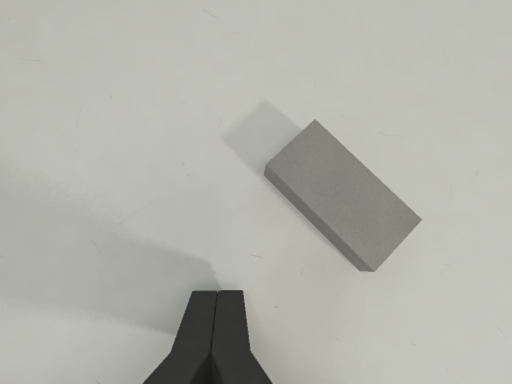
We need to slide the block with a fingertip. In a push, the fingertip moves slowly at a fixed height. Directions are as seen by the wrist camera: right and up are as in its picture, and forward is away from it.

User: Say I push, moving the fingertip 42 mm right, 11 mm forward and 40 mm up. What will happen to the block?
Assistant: It slides along with almost no turn.
